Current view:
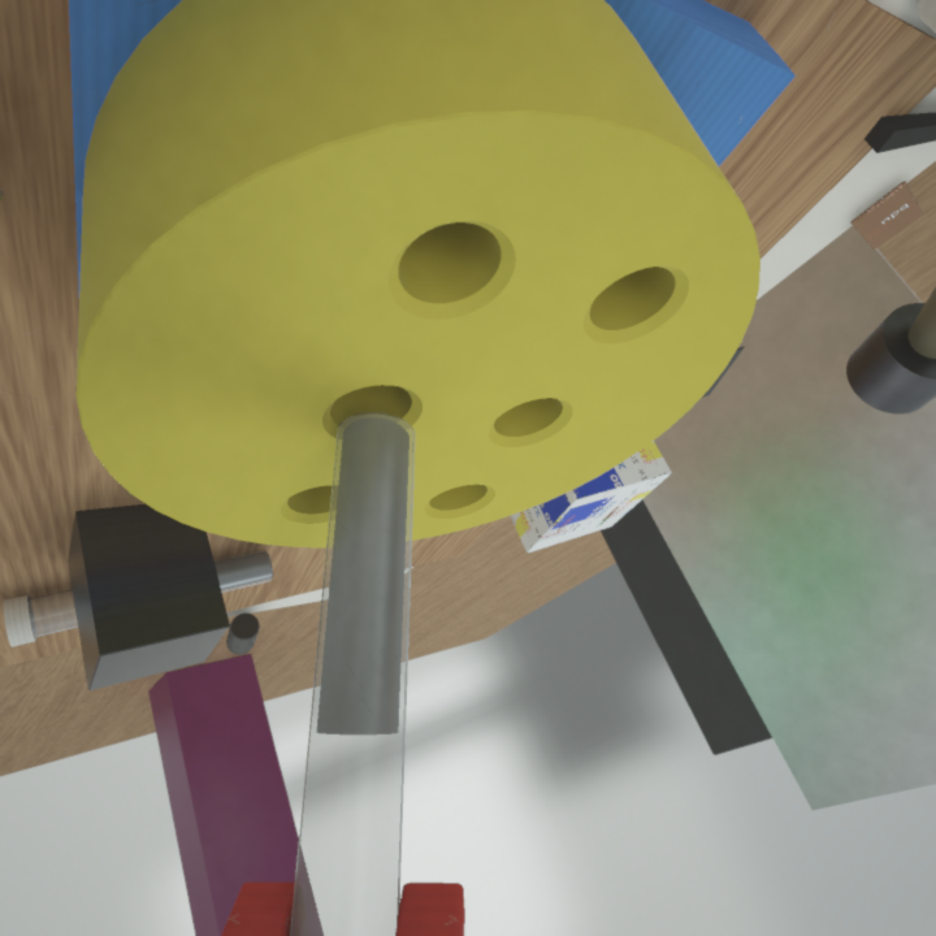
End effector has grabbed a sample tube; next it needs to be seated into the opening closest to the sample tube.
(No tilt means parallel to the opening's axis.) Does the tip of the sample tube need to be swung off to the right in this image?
No.
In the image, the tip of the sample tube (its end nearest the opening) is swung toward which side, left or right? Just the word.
right
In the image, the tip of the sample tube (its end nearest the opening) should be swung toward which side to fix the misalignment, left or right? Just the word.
left
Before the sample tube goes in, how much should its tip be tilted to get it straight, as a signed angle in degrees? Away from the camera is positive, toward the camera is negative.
+2°
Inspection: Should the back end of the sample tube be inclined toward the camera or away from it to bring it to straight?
The back end should be inclined 2° toward the camera.
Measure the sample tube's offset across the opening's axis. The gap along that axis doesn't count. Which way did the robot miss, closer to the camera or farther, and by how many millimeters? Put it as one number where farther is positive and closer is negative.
+2.7 mm
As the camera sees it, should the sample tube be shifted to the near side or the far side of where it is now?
the near side
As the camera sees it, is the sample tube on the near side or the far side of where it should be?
the far side
